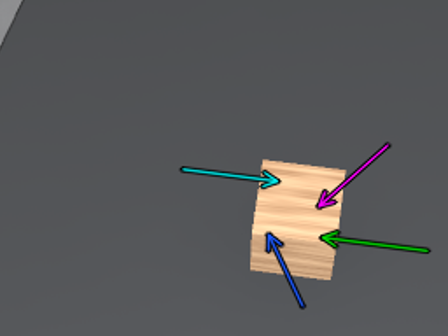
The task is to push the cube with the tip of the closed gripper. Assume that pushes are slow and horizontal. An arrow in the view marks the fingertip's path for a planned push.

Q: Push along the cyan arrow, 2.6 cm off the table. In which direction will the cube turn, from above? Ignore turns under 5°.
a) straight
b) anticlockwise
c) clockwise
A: c
